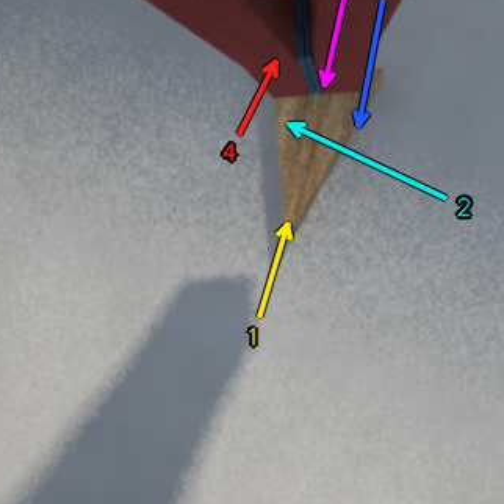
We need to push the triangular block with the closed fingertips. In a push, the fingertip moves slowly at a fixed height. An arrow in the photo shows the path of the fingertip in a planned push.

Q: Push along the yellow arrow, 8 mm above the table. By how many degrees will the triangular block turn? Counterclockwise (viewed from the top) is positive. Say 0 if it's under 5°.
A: 0
